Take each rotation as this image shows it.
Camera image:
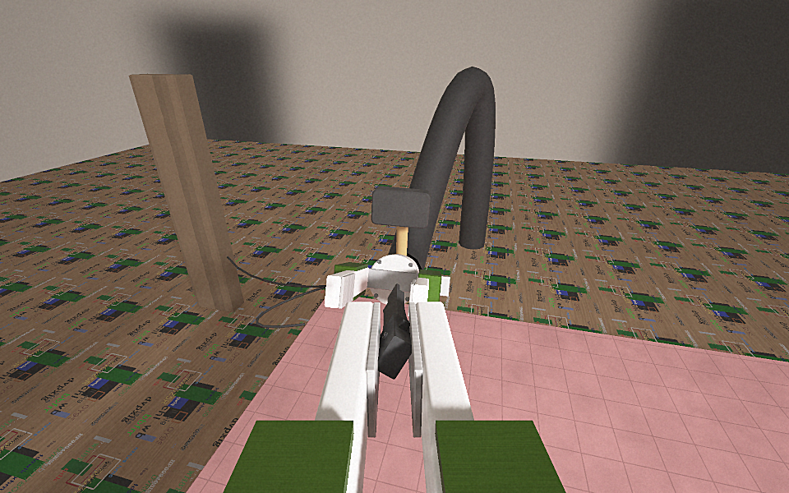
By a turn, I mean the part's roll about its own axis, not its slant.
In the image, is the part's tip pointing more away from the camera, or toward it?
Away
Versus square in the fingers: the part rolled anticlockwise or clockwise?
Clockwise
